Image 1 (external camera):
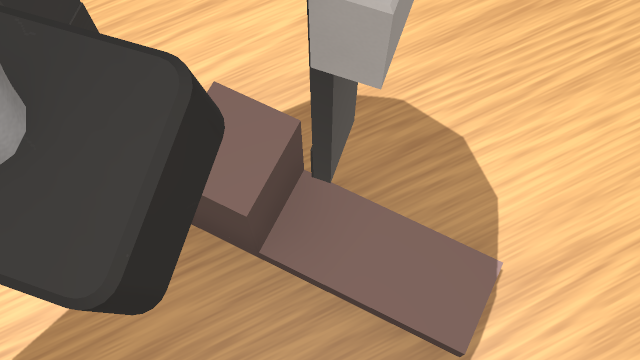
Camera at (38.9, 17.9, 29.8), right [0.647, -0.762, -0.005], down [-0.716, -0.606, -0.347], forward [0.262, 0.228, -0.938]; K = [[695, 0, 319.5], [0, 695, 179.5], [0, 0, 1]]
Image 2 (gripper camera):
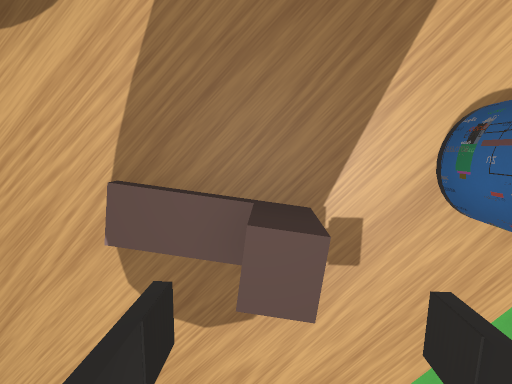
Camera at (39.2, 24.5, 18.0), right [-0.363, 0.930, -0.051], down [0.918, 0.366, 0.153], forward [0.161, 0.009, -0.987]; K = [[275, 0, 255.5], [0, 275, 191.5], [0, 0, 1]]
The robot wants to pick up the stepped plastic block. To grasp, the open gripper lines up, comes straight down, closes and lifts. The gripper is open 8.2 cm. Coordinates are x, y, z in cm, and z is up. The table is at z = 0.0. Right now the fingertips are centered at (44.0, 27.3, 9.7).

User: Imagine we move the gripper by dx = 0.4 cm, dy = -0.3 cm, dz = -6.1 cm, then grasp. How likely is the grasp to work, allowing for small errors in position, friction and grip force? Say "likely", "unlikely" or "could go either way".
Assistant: likely

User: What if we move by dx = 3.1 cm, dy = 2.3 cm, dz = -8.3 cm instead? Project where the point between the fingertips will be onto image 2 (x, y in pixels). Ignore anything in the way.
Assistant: (299, 294)

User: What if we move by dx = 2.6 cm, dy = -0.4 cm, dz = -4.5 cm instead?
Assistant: (261, 304)

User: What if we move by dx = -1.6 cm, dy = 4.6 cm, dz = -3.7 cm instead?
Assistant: (397, 276)

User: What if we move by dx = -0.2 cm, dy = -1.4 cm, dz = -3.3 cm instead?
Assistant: (261, 257)

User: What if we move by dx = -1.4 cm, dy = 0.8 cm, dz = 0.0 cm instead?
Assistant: (337, 288)
